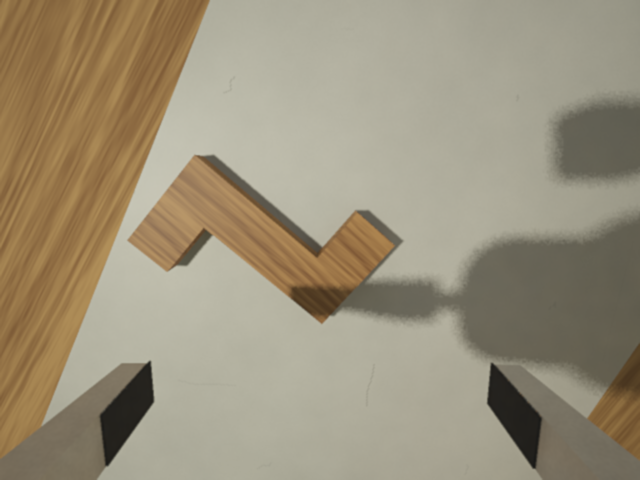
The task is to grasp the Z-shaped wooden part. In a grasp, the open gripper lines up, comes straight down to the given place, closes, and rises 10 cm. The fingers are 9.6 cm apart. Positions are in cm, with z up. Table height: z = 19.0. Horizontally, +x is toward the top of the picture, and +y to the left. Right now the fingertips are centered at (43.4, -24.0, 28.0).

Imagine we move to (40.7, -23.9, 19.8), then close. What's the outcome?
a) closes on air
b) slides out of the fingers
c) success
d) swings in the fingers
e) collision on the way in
a
